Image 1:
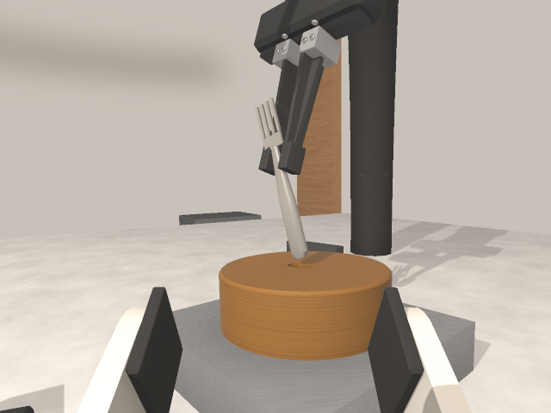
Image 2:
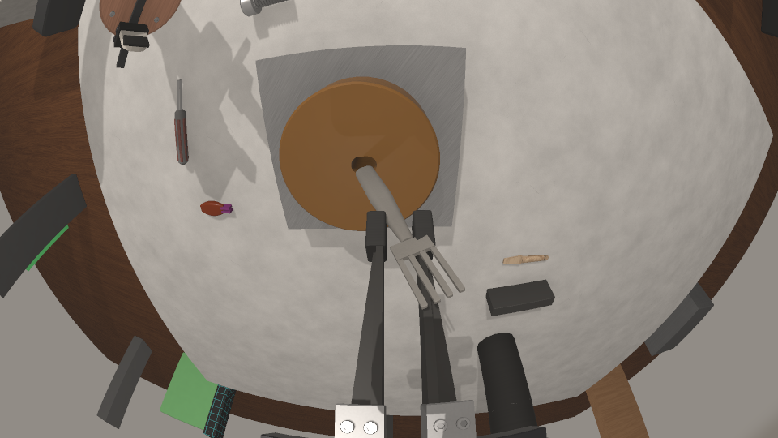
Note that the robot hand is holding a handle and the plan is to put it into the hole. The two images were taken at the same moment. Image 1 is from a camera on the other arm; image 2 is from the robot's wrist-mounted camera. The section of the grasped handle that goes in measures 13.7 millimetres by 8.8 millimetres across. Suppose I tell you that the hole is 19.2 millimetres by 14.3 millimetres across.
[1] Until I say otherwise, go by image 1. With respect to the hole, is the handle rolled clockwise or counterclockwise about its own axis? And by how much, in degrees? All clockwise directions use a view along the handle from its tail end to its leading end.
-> Counterclockwise, 10°
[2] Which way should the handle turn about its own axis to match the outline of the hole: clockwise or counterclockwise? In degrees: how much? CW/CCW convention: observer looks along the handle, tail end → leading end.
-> Clockwise, 10°
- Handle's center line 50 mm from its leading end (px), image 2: (384, 202)
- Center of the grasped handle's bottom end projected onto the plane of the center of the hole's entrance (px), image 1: (301, 265)
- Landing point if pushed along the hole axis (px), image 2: (364, 167)
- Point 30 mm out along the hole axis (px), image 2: (360, 183)
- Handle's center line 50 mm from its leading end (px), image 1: (285, 194)
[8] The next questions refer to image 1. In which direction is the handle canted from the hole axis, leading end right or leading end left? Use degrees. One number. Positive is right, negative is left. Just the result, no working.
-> 13
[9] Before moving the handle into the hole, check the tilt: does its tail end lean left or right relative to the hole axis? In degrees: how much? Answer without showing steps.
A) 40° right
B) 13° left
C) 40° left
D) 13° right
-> B
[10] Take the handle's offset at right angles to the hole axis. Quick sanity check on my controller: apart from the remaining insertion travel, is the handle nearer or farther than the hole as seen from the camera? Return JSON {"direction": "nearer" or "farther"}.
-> {"direction": "farther"}
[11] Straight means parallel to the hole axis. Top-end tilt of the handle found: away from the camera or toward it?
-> The top end is tilted 13° away from the camera.
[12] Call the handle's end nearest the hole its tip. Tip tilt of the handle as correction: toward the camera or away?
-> As correction, the tip should be tilted 13° away from the camera.
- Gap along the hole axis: 5.3 mm
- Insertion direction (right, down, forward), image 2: [0.00, -0.56, 0.83]
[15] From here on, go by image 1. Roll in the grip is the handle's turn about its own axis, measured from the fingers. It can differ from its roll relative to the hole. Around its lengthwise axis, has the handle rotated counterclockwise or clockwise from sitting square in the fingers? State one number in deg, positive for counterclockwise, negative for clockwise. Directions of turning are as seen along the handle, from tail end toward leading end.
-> 10
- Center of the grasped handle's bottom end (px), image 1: (301, 258)
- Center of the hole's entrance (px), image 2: (363, 165)
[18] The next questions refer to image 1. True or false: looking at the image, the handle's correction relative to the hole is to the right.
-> False
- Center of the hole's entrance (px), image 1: (299, 265)
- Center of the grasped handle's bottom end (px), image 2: (363, 170)
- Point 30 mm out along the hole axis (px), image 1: (299, 225)
